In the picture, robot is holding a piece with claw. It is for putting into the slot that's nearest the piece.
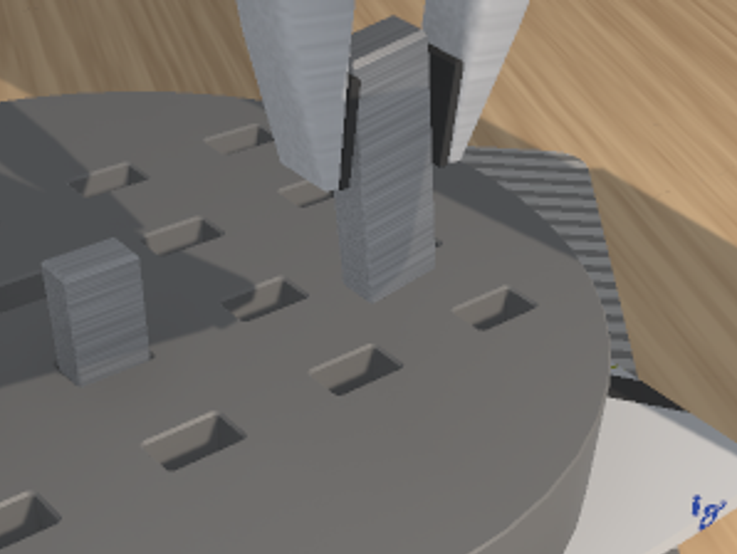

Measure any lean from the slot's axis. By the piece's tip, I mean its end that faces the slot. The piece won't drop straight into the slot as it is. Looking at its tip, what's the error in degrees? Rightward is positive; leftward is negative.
+5.9°
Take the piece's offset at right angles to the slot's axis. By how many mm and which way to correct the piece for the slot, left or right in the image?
5.7 mm left
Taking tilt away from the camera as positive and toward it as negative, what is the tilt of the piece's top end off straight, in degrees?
-5.1°
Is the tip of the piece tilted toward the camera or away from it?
away
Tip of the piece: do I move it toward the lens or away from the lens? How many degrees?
Toward the lens, 5.1°
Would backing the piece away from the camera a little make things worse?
No
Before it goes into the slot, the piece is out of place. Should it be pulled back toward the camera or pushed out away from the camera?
Pushed out
